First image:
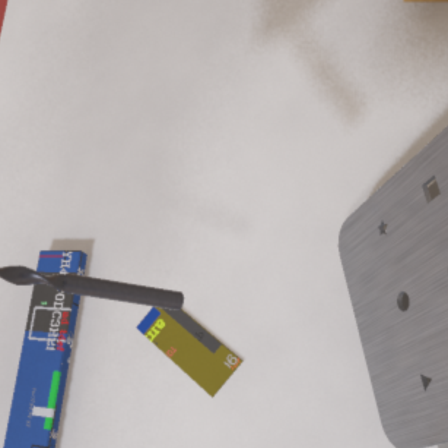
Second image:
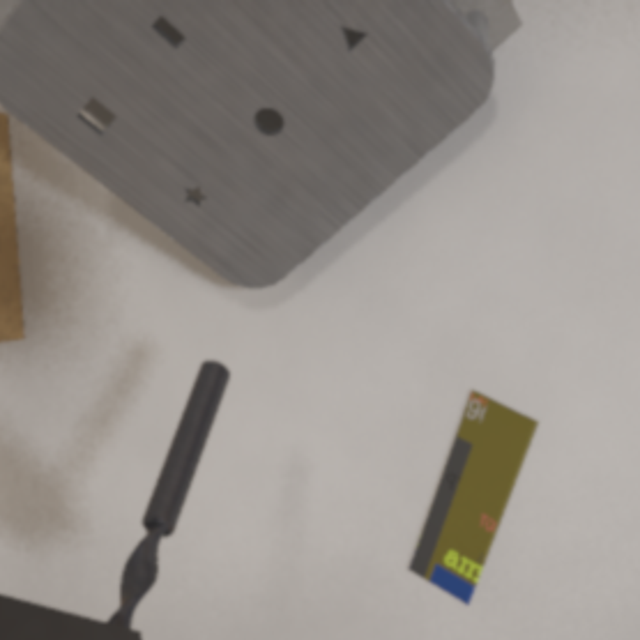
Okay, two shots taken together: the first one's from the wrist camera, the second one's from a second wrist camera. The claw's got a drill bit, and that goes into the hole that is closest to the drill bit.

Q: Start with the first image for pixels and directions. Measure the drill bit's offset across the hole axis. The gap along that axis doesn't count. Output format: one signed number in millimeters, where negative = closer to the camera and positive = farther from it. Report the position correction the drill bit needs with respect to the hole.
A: -0.8
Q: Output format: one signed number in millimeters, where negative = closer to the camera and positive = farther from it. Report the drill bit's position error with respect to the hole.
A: 0.8
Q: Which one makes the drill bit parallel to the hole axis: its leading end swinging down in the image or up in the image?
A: Up
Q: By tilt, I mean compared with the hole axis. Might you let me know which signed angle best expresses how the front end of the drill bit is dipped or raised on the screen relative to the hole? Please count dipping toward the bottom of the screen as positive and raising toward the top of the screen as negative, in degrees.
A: +11°
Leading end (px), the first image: (181, 301)
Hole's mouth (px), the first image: (403, 301)
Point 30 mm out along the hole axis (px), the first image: (305, 305)
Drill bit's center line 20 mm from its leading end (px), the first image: (107, 289)
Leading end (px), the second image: (216, 369)
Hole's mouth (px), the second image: (268, 121)
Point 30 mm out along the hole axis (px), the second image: (250, 222)
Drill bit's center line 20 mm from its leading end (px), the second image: (179, 467)
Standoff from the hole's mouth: 64.9 mm
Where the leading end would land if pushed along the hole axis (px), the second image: (261, 129)
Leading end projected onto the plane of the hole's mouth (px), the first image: (401, 293)
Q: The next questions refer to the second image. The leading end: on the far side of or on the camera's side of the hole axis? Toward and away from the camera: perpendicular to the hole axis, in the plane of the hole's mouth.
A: Far side
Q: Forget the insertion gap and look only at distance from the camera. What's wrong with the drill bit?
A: Too far from the camera.
